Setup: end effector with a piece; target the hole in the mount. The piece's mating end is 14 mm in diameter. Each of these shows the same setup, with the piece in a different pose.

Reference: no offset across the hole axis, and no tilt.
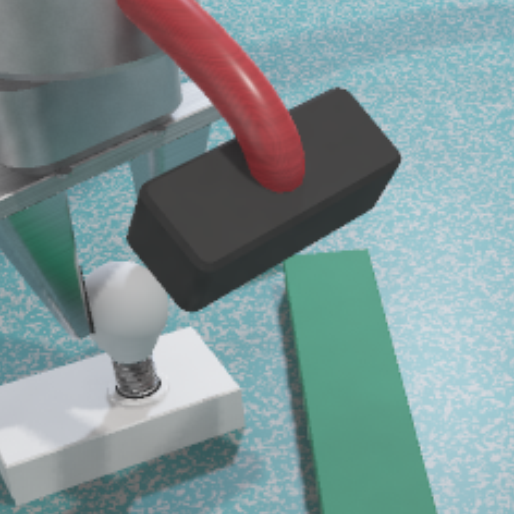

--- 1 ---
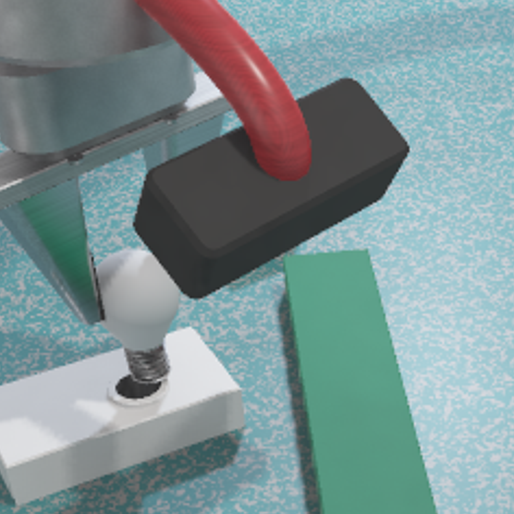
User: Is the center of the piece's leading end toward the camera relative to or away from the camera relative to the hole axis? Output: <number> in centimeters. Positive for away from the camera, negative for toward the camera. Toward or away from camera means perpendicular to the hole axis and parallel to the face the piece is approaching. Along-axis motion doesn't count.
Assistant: +0.34

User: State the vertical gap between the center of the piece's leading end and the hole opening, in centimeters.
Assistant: 0.21 cm

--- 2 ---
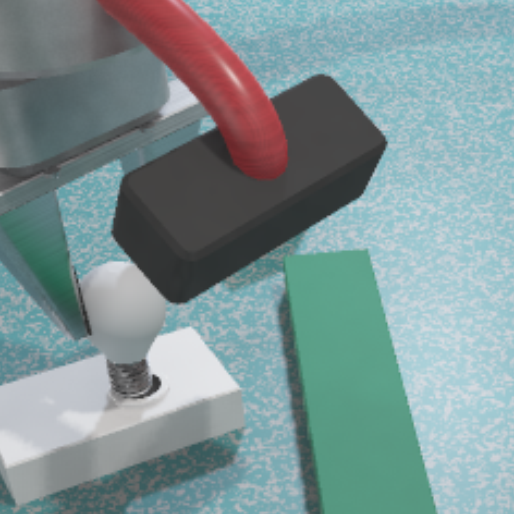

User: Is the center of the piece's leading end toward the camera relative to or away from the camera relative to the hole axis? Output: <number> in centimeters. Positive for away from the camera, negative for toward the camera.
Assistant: -0.07

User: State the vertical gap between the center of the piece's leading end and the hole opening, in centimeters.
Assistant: 0.10 cm

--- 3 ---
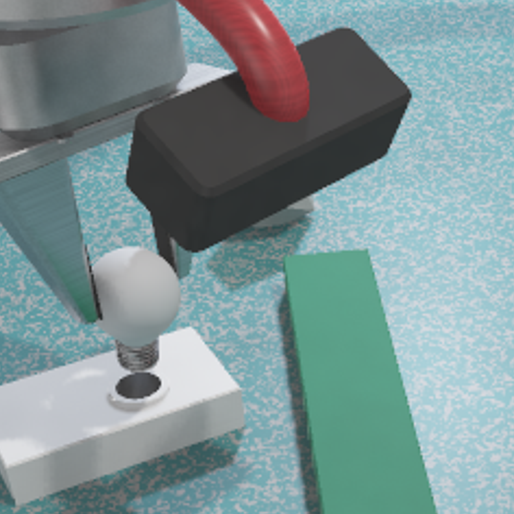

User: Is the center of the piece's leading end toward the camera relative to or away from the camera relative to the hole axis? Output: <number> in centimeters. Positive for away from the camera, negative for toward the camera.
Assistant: -0.23

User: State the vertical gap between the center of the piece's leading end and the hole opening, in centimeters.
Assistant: 1.29 cm

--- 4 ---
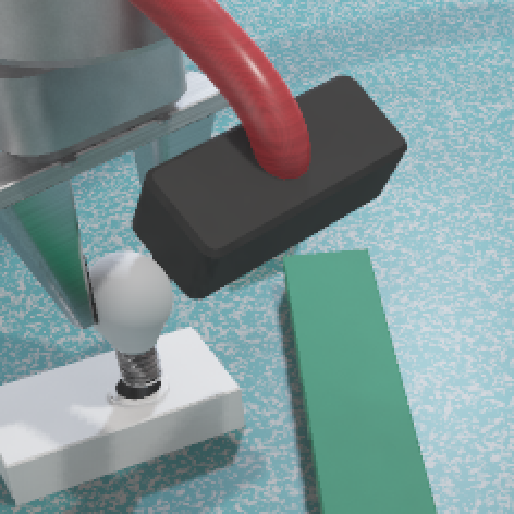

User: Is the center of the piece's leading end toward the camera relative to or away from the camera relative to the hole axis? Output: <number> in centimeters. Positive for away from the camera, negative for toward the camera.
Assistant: +0.06

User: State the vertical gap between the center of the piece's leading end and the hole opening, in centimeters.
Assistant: 0.31 cm

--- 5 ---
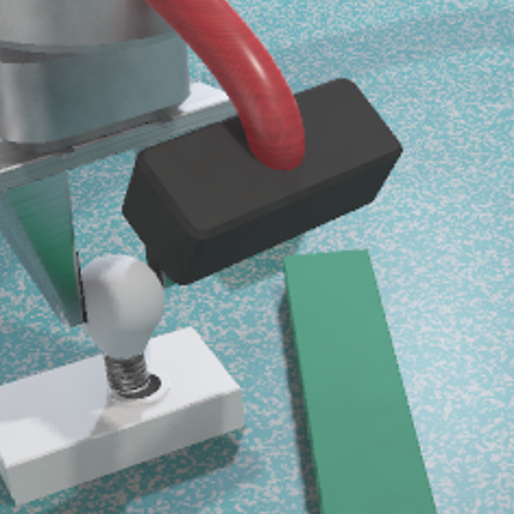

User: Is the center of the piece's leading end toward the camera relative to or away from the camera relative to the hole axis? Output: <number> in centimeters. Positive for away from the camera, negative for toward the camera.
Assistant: -0.21

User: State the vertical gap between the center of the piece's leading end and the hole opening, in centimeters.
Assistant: 0.30 cm

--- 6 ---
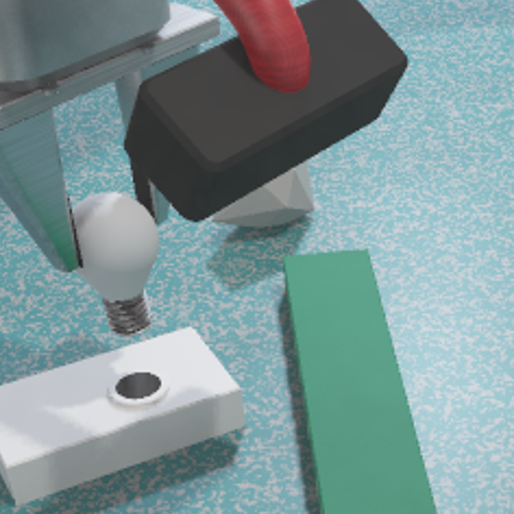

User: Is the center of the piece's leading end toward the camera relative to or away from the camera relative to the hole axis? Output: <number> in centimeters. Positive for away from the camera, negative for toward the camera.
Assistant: -0.11

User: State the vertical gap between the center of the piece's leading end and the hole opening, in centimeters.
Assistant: 2.47 cm

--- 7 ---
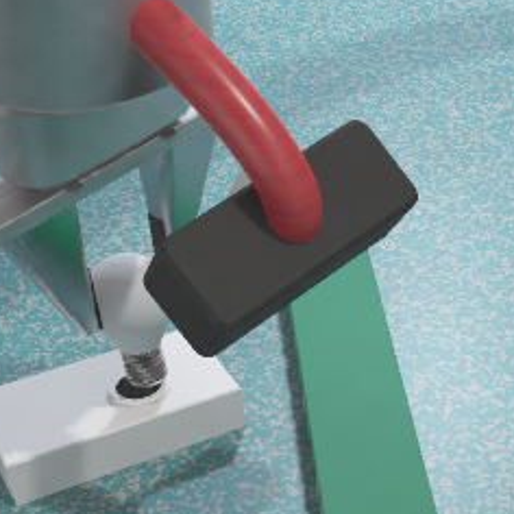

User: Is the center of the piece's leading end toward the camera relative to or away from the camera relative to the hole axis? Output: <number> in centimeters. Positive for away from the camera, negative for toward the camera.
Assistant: +0.14

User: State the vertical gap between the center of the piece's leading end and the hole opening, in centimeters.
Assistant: 0.25 cm
